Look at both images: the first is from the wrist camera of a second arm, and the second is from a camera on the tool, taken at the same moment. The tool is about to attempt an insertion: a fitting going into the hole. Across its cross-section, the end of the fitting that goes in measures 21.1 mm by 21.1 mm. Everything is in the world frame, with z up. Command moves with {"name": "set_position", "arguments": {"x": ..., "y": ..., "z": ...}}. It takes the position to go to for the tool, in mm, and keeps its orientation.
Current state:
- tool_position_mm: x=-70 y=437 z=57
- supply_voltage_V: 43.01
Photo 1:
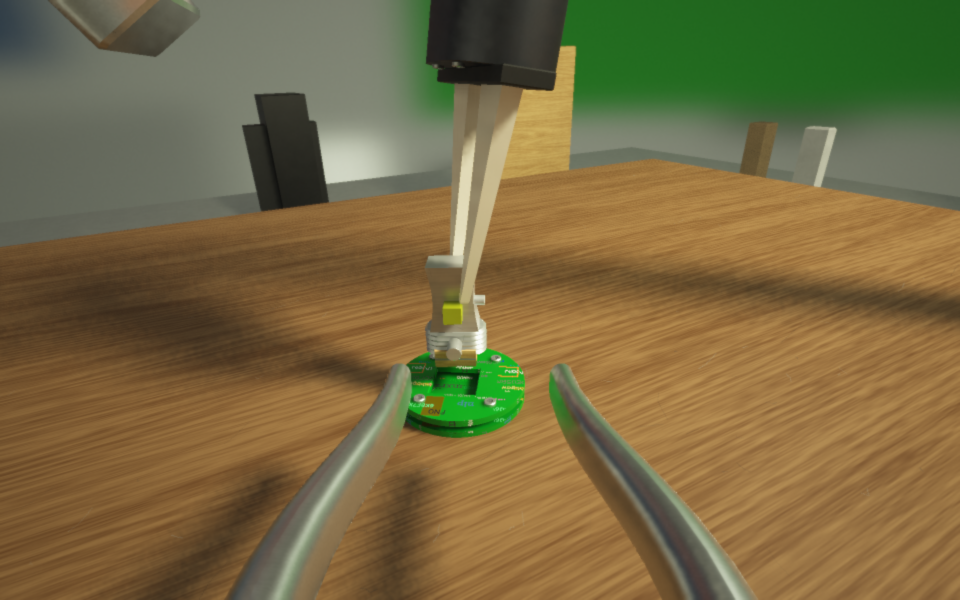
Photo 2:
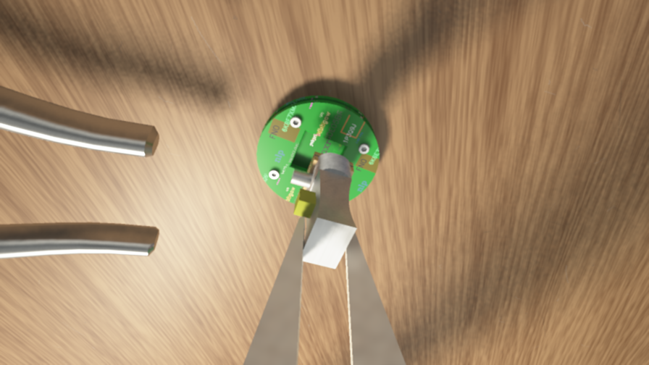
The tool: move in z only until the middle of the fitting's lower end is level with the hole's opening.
{"name": "set_position", "arguments": {"x": -70, "y": 437, "z": 46}}
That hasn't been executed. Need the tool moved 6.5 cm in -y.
{"name": "set_position", "arguments": {"x": -70, "y": 372, "z": 57}}
